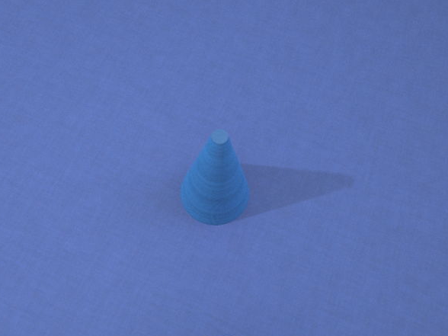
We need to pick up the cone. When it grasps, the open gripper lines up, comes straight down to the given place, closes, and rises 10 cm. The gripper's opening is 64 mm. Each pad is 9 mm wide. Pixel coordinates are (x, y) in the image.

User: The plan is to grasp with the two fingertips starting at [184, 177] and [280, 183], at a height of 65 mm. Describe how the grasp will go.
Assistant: A finger catches its edge, and pushes it aside.
